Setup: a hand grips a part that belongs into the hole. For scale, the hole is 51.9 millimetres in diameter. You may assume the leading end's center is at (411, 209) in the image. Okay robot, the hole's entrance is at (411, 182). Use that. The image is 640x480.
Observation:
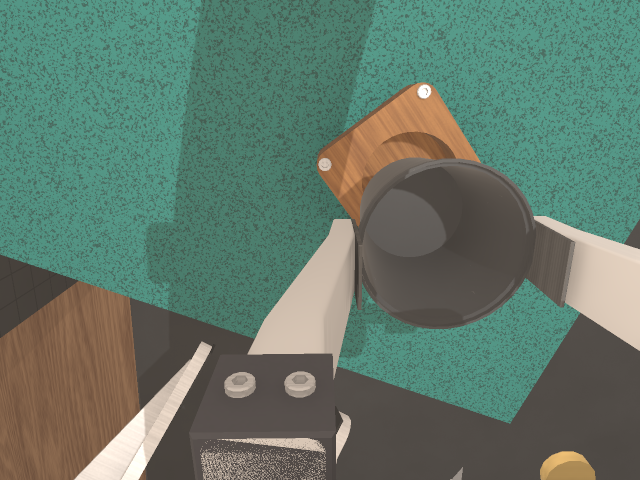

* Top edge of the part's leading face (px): (415, 157)
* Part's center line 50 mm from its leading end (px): (439, 242)
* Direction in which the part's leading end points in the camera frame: [0.00, -0.31, 0.95]
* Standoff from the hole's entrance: 29.3 mm
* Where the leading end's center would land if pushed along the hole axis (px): (400, 196)
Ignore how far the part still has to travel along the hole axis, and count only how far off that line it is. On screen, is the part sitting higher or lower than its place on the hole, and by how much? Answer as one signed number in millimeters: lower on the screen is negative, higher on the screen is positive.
-7.9 mm
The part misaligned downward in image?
Yes
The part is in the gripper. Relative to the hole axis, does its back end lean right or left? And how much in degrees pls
0°
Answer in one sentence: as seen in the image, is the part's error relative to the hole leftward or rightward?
Its error is leftward.
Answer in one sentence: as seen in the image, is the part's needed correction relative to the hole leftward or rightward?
Its needed correction is rightward.
